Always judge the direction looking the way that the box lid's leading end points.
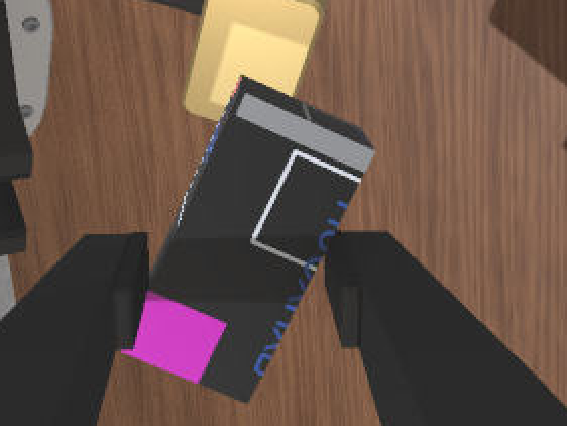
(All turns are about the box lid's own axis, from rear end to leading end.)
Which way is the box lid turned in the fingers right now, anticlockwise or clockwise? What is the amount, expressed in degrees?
clockwise, 25°

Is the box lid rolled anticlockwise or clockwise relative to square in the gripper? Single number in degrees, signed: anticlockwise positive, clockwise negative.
-25
